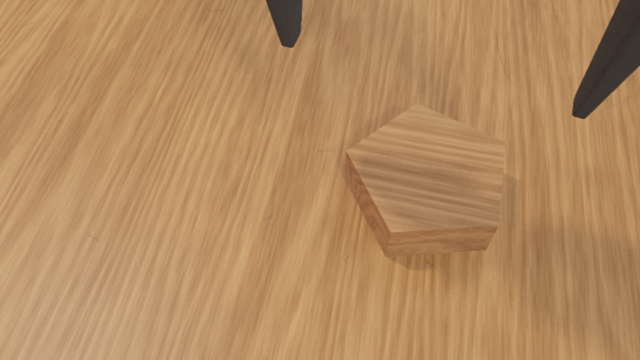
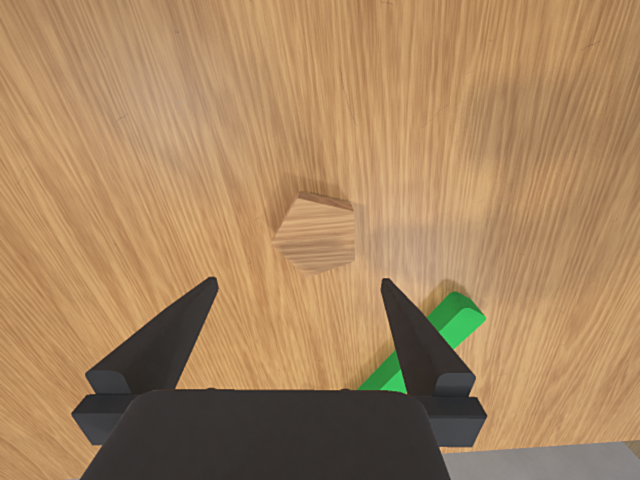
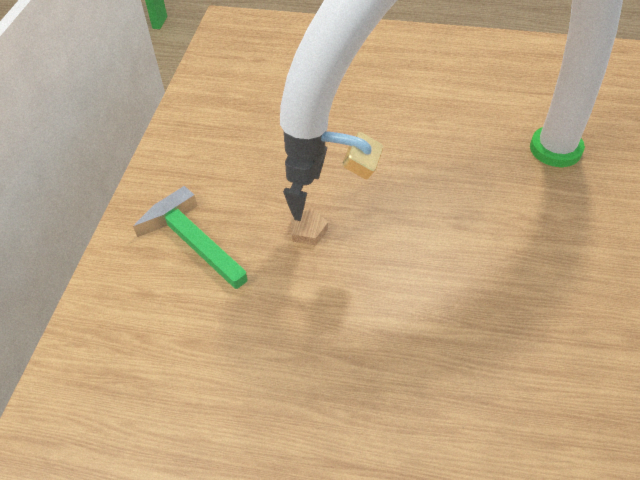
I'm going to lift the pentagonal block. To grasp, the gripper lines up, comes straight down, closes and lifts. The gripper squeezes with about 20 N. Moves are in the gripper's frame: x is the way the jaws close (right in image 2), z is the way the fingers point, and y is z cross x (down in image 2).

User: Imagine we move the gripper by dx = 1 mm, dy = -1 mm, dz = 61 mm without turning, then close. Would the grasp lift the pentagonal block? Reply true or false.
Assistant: true

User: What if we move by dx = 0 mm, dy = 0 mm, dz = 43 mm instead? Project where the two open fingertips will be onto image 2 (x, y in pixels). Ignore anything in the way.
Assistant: [240, 246] and [367, 247]

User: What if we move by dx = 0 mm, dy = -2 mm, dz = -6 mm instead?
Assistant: [212, 286] and [384, 288]

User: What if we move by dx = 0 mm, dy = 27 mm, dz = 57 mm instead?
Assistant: [250, 268] and [361, 269]

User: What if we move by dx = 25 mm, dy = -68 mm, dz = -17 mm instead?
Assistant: [238, 151] and [483, 153]

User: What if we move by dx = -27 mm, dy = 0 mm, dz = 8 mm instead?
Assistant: [173, 274] and [328, 275]

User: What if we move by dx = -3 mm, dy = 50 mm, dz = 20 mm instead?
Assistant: [235, 326] and [361, 327]

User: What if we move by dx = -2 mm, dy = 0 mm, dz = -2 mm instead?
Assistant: [213, 285] and [378, 286]

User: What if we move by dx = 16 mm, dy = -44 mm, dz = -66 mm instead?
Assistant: [147, 296] and [545, 299]
